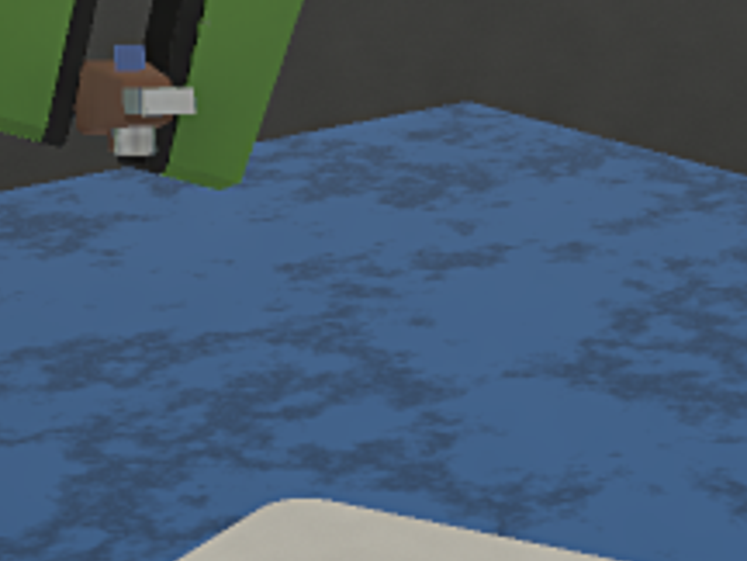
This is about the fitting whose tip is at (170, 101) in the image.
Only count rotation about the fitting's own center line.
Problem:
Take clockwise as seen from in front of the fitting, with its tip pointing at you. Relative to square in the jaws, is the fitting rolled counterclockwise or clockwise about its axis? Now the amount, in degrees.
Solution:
counterclockwise, 17 degrees
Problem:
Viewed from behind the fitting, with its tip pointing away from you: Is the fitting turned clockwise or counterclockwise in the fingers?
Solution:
clockwise
